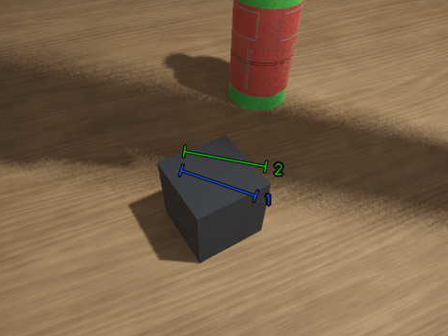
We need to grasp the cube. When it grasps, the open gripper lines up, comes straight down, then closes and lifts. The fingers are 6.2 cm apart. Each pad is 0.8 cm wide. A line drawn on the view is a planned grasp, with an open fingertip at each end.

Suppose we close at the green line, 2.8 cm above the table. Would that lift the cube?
No.
